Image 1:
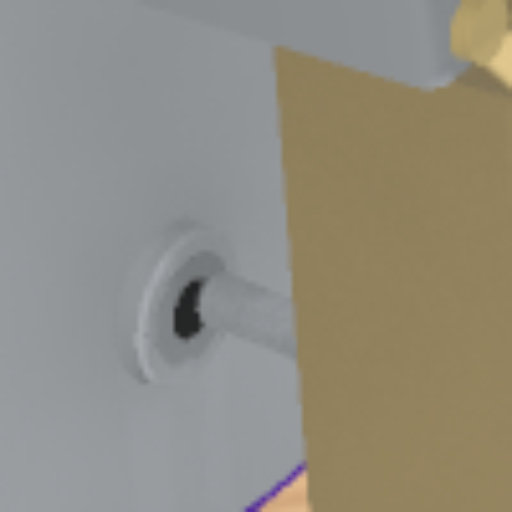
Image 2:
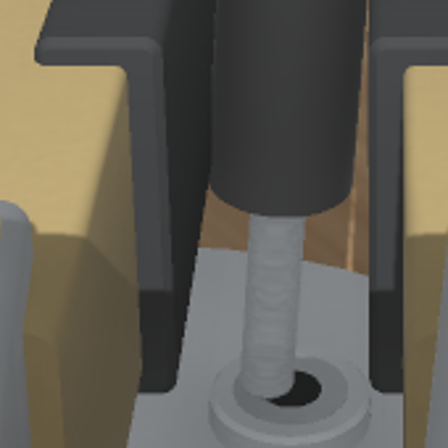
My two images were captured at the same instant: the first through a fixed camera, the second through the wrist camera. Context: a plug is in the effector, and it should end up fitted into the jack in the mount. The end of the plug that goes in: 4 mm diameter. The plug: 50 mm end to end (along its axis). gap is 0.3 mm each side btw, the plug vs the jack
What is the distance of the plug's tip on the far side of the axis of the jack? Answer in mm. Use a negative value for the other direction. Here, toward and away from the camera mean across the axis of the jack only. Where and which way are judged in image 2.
0

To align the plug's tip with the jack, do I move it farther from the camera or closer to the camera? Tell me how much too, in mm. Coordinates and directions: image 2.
0 mm

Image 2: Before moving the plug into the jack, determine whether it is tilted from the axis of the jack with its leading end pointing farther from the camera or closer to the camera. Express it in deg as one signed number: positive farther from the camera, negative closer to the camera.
0.1

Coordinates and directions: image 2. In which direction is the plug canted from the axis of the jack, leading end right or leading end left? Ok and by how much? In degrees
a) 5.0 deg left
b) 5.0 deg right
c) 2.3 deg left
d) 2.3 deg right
c
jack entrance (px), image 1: (192, 309)
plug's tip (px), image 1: (209, 296)
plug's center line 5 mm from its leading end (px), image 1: (263, 316)
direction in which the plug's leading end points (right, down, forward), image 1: [-0.79, -0.24, 0.57]
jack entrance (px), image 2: (290, 388)
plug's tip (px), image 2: (266, 387)
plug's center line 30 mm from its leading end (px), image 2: (290, 28)
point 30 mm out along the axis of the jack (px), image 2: (298, 30)
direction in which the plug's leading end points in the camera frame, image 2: [-0.08, 0.93, 0.36]
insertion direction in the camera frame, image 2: [-0.04, 0.93, 0.36]
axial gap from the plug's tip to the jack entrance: 0 mm
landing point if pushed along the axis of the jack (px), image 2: (266, 389)
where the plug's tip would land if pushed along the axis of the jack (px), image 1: (207, 295)

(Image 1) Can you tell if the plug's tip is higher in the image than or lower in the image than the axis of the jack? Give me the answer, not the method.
higher
